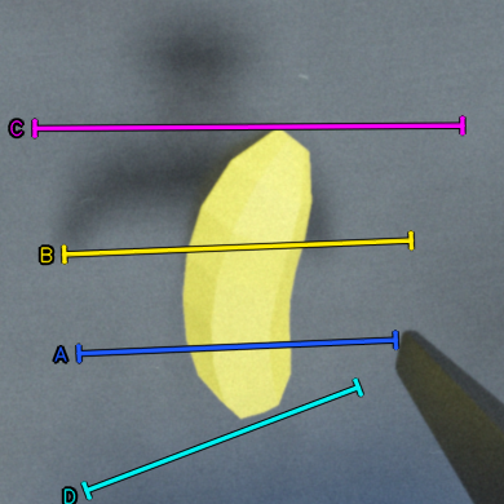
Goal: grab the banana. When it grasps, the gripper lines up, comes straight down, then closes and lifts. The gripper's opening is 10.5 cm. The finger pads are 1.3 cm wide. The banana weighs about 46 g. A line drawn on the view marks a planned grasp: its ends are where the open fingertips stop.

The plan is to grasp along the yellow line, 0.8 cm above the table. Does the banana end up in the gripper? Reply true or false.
true
